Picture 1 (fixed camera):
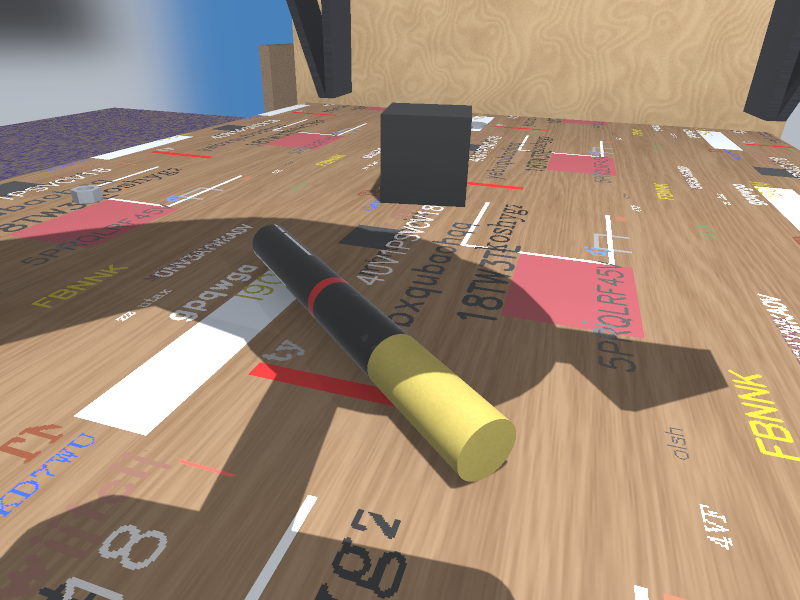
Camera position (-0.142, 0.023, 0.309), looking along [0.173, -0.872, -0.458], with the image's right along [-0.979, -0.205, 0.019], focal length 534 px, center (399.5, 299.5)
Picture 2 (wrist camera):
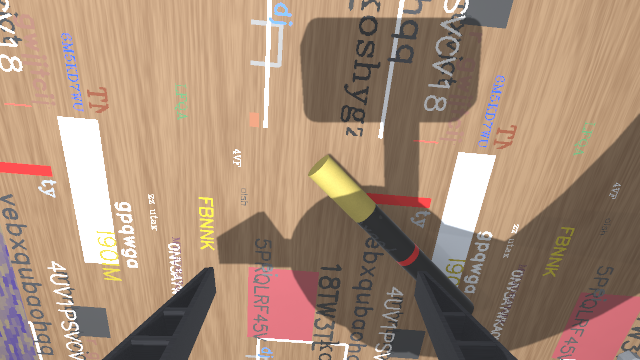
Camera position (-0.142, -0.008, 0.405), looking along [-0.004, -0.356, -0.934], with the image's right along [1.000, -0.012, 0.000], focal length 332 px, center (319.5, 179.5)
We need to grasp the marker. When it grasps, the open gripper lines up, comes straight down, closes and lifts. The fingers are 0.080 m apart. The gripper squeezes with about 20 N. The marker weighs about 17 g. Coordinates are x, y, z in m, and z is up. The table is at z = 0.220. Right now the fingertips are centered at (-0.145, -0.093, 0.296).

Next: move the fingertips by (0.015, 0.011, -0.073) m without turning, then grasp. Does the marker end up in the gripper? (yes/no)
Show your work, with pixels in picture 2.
Open fingertips: (274, 185) and (409, 188)
Their height above the table: 0.003 m
Way in: clear.
The fingers overlap it by 0.013 m from their tips.
Width at the pads: 0.034 m
Once gripped, the pads press on it head-on.
Weight: about 17 g
Center of mass: (396, 243), 0.049 m horizontally from the middle of where it's gripped
The pads can hold that.
Answer: yes

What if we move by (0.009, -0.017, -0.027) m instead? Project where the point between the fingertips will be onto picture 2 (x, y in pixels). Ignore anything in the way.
(334, 274)

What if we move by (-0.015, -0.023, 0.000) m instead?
(281, 326)

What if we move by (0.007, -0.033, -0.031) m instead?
(330, 295)
